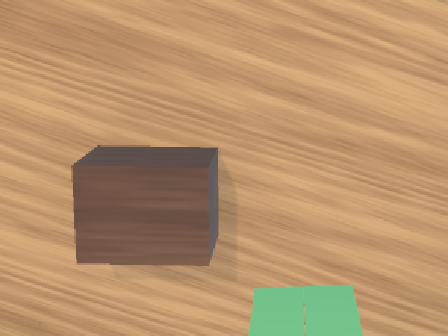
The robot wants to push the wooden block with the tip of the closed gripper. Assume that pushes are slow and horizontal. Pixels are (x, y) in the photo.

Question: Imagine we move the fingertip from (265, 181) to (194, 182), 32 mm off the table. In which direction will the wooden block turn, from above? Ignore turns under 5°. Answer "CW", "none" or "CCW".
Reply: CCW
